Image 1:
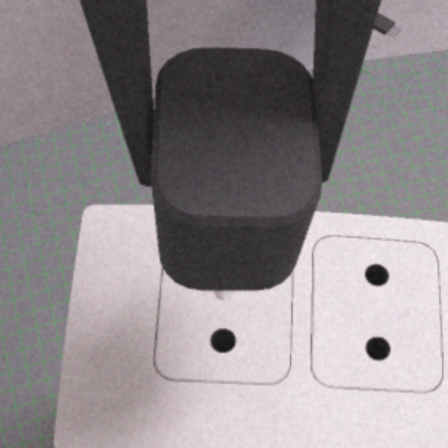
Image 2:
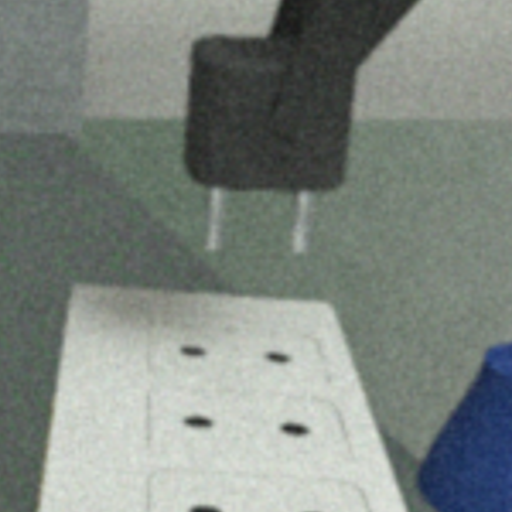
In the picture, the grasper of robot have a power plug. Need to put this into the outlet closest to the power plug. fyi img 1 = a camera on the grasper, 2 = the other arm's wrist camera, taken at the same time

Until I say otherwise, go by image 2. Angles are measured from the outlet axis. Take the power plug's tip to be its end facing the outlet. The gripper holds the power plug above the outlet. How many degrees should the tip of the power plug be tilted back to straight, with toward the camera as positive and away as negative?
+4°
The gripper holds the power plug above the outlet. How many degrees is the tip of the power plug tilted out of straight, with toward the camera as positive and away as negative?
-4°
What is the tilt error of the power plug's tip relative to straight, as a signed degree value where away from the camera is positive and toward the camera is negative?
+4°
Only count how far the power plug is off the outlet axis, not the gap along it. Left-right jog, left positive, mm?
2 mm
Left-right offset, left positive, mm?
-2 mm
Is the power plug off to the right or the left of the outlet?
It's off to the right.
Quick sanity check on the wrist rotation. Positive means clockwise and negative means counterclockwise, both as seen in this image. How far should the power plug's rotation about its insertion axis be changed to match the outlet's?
4°
